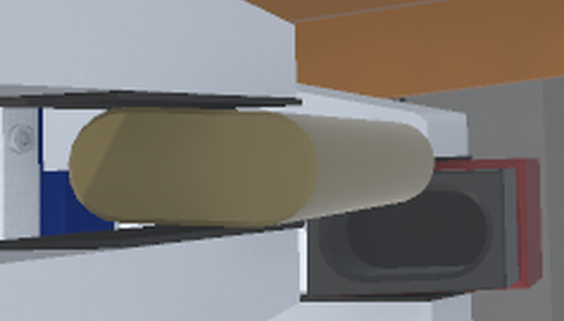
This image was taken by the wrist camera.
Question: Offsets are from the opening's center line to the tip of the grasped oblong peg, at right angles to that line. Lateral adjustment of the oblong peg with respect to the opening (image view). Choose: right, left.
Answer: Right
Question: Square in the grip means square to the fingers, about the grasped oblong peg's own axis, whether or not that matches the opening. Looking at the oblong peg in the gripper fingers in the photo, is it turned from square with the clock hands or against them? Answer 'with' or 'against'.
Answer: with
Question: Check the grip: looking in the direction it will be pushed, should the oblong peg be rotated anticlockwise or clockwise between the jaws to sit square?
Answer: It should be rotated anticlockwise between the jaws.
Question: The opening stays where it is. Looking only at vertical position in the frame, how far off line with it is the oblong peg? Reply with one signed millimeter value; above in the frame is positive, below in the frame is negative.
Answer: +11 mm
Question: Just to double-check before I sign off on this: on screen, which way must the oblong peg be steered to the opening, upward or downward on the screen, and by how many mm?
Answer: Downward, 11 mm
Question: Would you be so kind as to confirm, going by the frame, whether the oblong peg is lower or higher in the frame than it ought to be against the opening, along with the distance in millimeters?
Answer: Higher, 11 mm
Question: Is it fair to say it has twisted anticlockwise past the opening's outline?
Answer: No
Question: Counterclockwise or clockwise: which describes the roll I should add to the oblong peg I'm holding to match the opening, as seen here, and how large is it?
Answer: Counterclockwise, 4°.
